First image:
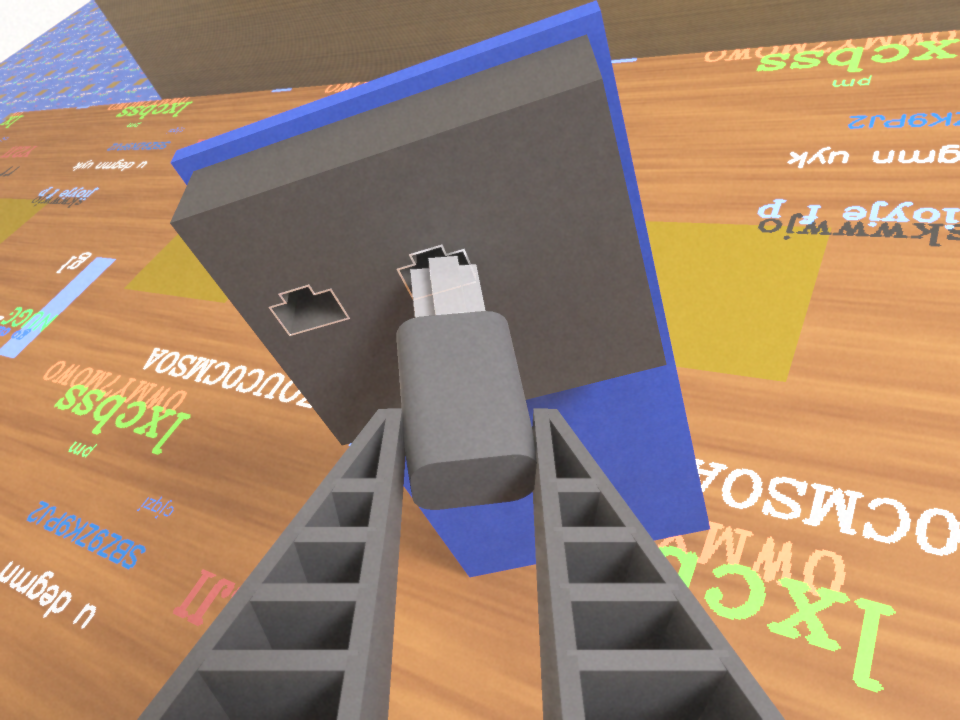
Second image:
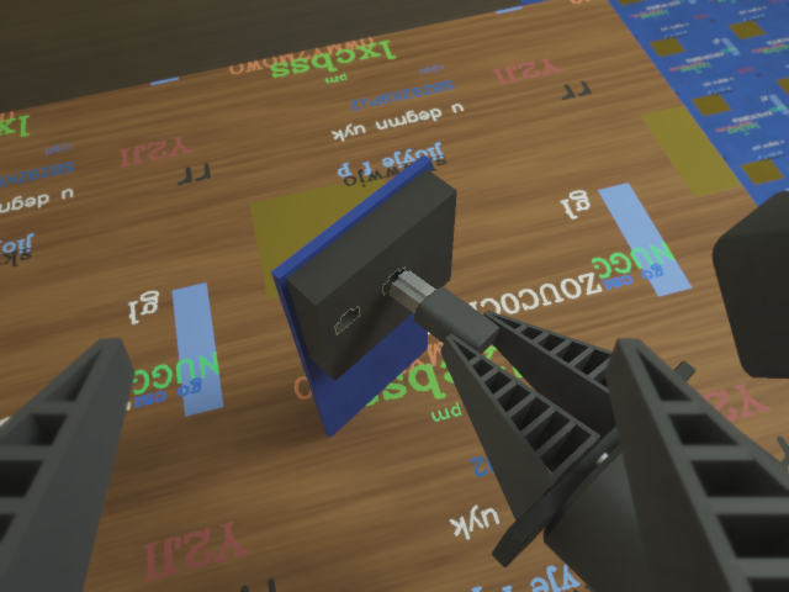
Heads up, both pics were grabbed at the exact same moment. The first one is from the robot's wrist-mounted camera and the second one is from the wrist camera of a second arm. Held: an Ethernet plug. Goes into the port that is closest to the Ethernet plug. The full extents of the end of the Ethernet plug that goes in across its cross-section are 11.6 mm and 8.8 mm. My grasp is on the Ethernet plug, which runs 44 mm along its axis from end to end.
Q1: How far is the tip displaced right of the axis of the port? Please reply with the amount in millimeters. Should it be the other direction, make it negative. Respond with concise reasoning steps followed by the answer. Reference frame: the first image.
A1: Tip at [443, 280], port at [438, 275]
Gap along the axis ≈ 1.8 mm
Pushed straight in, it lands at [443, 274]
Its miss has a component of 5.9 px right
Scale that way ≈ 5.53 px/mm
Offset = 5.9 / 5.53 = 1.1 mm
Answer: 1.1

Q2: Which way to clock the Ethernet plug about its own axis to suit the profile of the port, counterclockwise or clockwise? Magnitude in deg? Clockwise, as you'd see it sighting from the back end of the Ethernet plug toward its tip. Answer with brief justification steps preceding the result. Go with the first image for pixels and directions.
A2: Across its tip, its midline runs from [411, 283] to [475, 277]
Matched to the port, that would run from [413, 291] to [474, 269]
So it's rolled about 19° clockwise
Answer: counterclockwise, 19°

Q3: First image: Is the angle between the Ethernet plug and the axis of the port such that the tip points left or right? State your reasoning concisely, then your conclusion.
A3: Tip at [443, 280]
30 mm back along its center line: [463, 407]
If it were straight, that would be at [443, 406]
The difference has a component of 19.1 px right
At about 6.63 px/mm, that's 19.1 / 6.63 = 2.9 mm
Its back end leans asin(2.9 / 30) = 6° that way, so its tip points left
Answer: left

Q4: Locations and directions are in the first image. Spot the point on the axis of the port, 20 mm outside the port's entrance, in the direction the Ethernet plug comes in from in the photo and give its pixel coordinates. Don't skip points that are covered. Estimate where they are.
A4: [437, 352]

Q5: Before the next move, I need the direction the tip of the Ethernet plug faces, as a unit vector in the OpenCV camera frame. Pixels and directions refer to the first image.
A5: [-0.13, -0.71, 0.69]

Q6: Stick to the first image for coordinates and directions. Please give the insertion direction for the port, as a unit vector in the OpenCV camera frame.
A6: [-0.04, -0.71, 0.70]

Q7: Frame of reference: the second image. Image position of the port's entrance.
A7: [394, 281]

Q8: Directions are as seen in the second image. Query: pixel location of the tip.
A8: [399, 282]

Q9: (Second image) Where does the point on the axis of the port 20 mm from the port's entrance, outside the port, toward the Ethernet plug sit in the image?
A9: [429, 310]

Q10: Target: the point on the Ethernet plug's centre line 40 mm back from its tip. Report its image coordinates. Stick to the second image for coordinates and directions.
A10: [478, 339]

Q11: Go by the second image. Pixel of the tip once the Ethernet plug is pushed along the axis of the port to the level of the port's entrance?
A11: [396, 279]
